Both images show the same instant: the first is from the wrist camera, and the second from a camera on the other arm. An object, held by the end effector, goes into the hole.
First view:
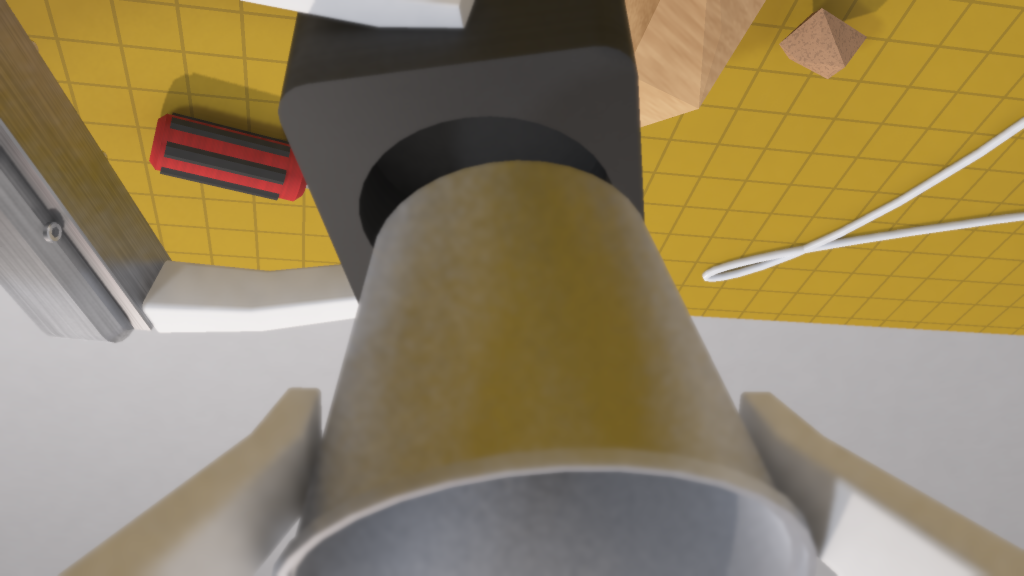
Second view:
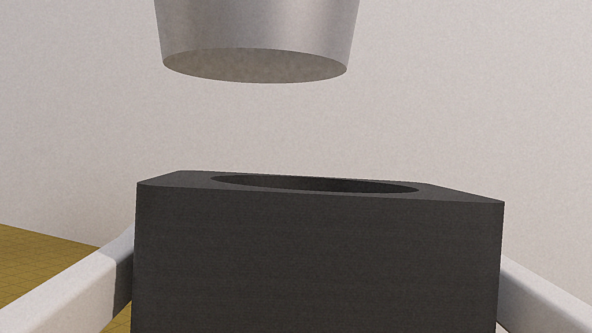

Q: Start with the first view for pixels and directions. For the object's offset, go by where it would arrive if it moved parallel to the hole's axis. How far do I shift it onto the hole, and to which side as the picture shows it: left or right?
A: 4 mm to the left
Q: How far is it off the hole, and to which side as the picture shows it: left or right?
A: 4 mm to the right
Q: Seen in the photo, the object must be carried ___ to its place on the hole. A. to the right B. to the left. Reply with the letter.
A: B
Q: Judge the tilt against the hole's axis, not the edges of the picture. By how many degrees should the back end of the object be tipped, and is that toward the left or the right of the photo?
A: 2°, toward the left.
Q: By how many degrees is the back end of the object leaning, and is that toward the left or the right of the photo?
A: 2°, toward the right.
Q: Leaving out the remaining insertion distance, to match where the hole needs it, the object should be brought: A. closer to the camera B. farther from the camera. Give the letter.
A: B
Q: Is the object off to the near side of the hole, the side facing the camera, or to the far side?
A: near
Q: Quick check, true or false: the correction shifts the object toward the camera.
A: False
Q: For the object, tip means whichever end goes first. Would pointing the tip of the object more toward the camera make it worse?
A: No
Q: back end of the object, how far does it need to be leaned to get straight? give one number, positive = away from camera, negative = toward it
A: +2°
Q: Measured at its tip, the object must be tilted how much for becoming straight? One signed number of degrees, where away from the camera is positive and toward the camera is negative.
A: -2°
